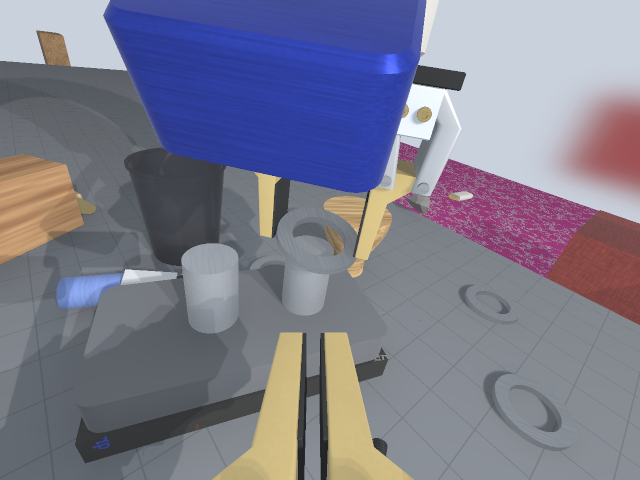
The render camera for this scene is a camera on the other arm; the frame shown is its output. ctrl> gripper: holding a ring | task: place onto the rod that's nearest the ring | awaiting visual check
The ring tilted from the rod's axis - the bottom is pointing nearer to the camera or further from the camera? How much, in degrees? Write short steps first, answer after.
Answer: If it were straight, the ring would be seen about 59° from end-on
It's seen about 47° from end-on
Its rear end leans 59 - 47 = 12° nearer to the camera, so its bottom points further from the camera
Final answer: 12 degrees further

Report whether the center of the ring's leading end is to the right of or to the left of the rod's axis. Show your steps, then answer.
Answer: Bottom at [317, 241], rod at [310, 247]
Gap along the axis ≈ 7.4 mm
Pushed straight on, it lands at [316, 253]
Its miss has a component of 6.2 px to the right
Scale that way ≈ 1.87 px/mm
Offset = 6.2 / 1.87 = 3.3 mm
Final answer: Right

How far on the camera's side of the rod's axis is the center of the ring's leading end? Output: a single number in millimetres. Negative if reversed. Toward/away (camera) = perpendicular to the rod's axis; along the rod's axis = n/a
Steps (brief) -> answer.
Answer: Bottom at [317, 241], rod at [310, 247]
Gap along the axis ≈ 7.4 mm
Pushed straight on, it lands at [316, 253]
Its miss has a component of 4.3 px nearer to the camera
Scale that way ≈ 1.02 px/mm
Offset = 4.3 / 1.02 = 4.2 mm
Final answer: 4.2

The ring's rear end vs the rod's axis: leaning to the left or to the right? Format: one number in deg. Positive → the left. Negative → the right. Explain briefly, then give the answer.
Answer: Bottom at [317, 241]
10 mm back along its center line: [322, 227]
If it were straight, that would be at [320, 224]
The difference has a component of 2.8 px to the right
At about 2.01 px/mm, that's 2.8 / 2.01 = 1.4 mm
Its rear end leans asin(1.4 / 10) = 8° that way, so its bottom points to the left
Final answer: -8
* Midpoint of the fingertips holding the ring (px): [317, 236]
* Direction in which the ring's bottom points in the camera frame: [-0.25, 0.69, 0.68]
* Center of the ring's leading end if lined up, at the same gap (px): [312, 236]
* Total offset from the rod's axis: 5.3 mm
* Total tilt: 15 degrees
